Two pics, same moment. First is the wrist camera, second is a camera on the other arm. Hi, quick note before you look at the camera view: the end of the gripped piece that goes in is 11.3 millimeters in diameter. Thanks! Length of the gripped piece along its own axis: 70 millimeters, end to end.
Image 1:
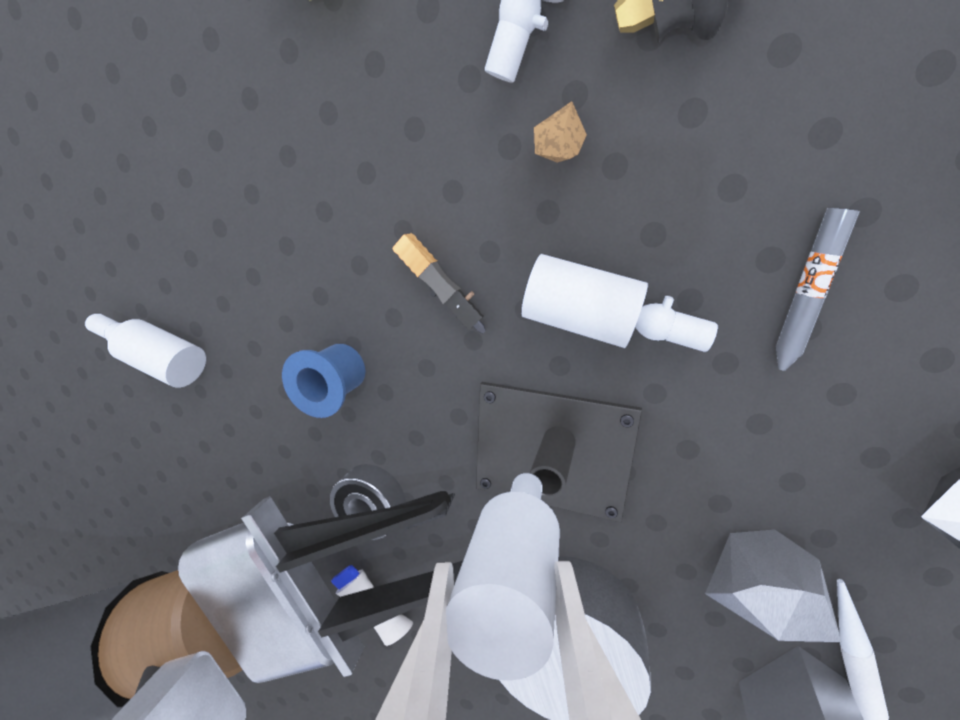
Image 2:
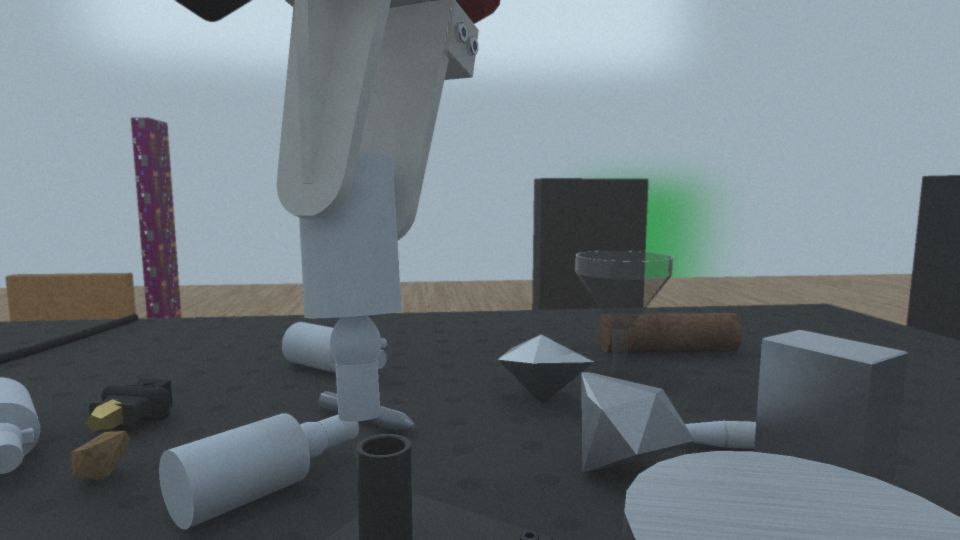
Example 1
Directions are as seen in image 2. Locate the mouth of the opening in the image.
[383, 445]
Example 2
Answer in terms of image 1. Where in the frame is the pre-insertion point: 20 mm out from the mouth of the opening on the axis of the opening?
[536, 514]
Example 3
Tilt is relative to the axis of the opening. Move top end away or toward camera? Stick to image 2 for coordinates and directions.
toward
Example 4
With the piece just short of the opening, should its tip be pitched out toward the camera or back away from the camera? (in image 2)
Back away from the camera
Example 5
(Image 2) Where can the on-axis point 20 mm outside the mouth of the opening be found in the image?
[382, 376]
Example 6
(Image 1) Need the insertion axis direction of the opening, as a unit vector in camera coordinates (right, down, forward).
[0.30, -0.32, 0.90]
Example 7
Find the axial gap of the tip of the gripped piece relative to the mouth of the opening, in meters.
0.0098 m
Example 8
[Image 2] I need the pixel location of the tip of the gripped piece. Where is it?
[359, 416]
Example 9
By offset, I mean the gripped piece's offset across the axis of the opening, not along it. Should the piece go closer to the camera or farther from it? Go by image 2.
Farther
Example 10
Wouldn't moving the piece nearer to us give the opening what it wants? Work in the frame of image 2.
No
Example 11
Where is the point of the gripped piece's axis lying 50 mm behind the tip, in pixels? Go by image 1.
[509, 574]
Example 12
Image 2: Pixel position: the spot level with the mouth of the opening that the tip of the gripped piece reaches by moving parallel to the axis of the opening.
[360, 450]
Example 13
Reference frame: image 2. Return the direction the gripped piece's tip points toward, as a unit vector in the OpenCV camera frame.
[0.06, 1.00, -0.01]
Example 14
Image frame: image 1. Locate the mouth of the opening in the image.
[546, 482]
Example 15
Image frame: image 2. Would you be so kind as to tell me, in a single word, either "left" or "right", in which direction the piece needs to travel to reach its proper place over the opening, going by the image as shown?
right
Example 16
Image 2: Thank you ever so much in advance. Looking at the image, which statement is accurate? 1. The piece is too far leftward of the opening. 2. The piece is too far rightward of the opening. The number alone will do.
1
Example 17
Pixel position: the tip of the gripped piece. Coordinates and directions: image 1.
[527, 486]
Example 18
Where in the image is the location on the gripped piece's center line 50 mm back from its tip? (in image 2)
[349, 235]
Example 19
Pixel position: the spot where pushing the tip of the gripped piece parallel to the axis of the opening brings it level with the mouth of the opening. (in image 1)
[532, 472]
